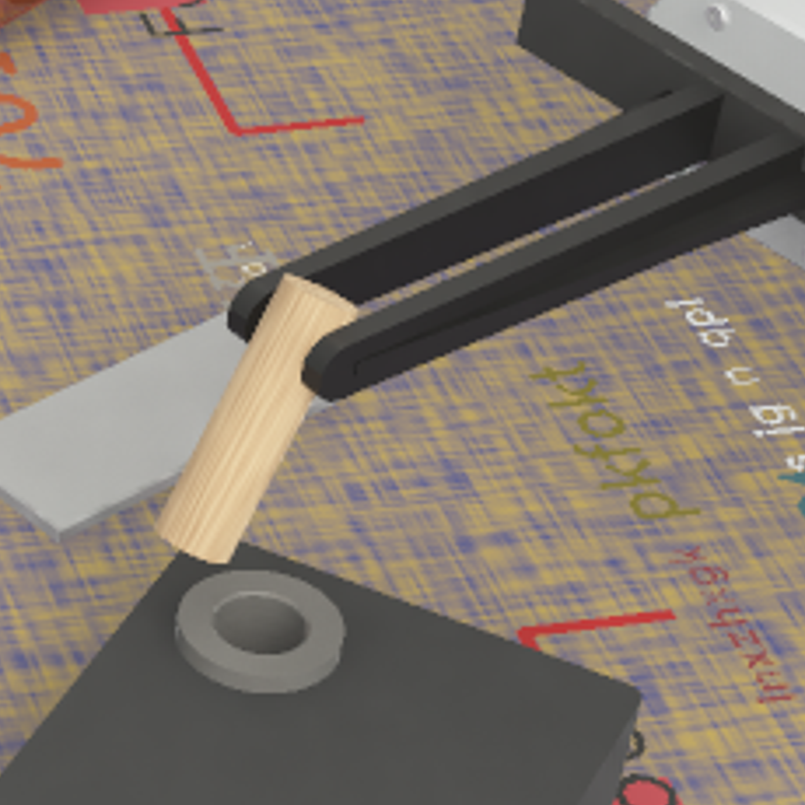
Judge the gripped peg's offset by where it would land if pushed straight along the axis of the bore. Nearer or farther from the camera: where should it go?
nearer
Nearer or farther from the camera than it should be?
farther
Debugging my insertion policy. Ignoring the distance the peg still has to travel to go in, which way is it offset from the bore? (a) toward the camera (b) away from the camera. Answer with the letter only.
b
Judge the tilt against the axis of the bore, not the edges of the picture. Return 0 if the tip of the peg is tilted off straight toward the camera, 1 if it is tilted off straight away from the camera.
0
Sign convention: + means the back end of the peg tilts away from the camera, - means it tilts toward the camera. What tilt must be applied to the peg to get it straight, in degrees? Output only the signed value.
-25
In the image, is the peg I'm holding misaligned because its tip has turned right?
No
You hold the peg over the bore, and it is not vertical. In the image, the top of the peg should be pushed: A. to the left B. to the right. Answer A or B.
A
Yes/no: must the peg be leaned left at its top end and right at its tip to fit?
yes
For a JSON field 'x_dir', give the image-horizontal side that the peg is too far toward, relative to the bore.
left
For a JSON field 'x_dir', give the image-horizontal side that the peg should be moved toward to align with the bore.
right
